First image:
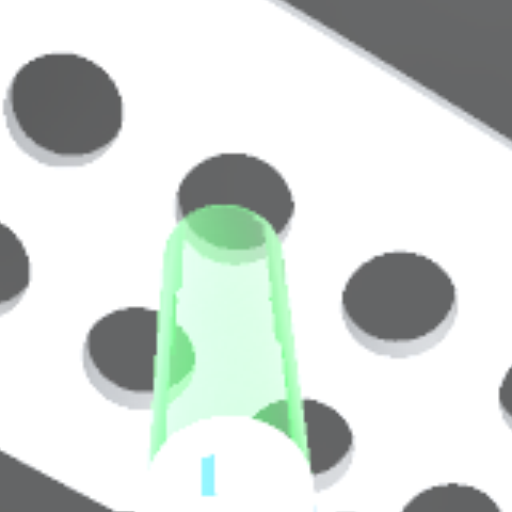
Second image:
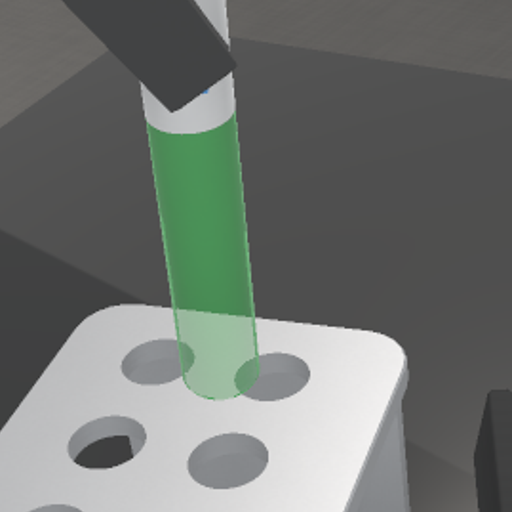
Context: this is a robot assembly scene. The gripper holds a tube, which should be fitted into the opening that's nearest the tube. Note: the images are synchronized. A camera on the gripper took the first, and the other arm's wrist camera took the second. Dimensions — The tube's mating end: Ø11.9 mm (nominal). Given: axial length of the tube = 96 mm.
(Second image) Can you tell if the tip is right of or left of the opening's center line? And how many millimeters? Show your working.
Tip at x=221, y=375, opening at x=228, y=460
Gap along the axis ≈ 16.9 mm
Pushed straight in, it lands at x=235, y=458
Its miss has a component of 7.9 px right
Scale that way ≈ 6.27 px/mm
Offset = 7.9 / 6.27 = 1.3 mm
Answer: Right, 1.3 mm
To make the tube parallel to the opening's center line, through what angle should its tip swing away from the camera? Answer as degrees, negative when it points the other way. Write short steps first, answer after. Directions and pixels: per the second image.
Tip at x=221, y=375
30 mm back along its center line: x=202, y=216
If it were straight, that would be at x=192, y=209
The difference has a component of 8.1 px toward the camera
At about 3.69 px/mm, that's 8.1 / 3.69 = 2.2 mm
Its back end leans asin(2.2 / 30) = 4° that way, so its tip points away from the camera
Answer: -4
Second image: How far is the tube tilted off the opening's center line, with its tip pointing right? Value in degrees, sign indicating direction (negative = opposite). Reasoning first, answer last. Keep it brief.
Tip at x=221, y=375
30 mm back along its center line: x=202, y=216
If it were straight, that would be at x=192, y=209
The difference has a component of 8.3 px right
At about 7.12 px/mm, that's 8.3 / 7.12 = 1.2 mm
Its back end leans asin(1.2 / 30) = 2° that way, so its tip points left
Answer: -2
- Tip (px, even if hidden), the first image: x=223, y=258
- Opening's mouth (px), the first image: x=234, y=209
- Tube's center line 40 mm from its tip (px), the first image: x=228, y=443
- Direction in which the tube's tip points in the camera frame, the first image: [-0.08, -0.41, 0.91]
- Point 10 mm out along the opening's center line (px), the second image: x=219, y=412
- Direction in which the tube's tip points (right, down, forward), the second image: [0.06, 0.79, 0.61]
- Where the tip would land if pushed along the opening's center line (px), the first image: x=233, y=198
